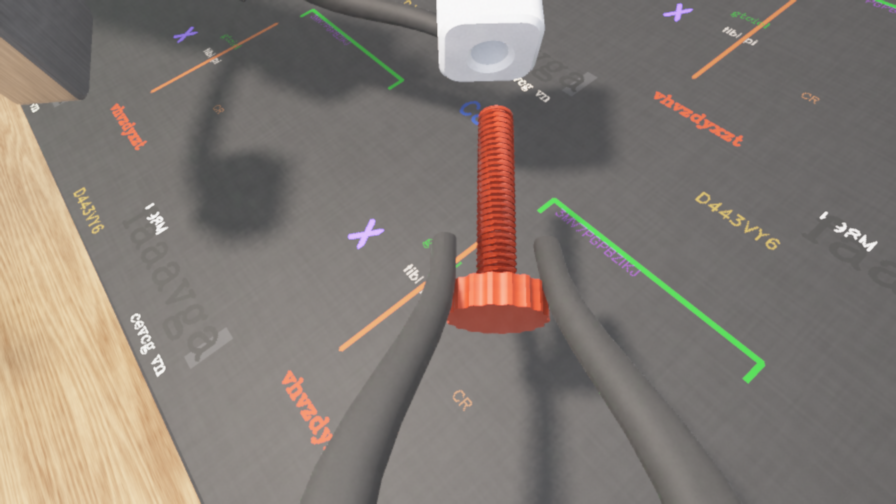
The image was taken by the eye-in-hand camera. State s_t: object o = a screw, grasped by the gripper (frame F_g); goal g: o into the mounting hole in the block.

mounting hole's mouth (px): [490, 57]
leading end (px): [495, 116]
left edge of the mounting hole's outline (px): [471, 59]
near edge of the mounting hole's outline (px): [489, 44]
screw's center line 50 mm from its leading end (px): [496, 252]
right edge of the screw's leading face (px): [512, 115]
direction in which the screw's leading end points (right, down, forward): [0.04, -0.91, 0.41]
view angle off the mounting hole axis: 52.9°
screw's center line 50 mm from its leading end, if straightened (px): [505, 261]
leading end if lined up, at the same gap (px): [494, 120]
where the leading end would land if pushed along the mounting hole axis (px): [491, 52]

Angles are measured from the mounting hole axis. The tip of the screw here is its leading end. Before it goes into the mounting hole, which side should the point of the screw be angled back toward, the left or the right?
It should be angled back toward the left.

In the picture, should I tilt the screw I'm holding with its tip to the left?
Yes

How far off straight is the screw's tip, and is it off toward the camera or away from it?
9.1°, away from the camera

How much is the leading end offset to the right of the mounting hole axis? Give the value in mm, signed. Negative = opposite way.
0.4

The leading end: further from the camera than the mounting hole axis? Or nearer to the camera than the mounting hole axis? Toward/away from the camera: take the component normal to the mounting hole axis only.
nearer

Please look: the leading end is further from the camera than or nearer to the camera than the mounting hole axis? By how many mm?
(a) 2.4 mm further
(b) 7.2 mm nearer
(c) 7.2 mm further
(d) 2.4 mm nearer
d
